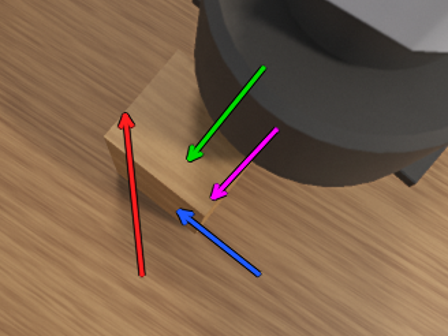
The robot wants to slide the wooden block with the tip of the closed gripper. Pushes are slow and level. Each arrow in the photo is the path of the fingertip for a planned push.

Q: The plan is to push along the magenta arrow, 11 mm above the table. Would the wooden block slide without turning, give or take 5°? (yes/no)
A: no
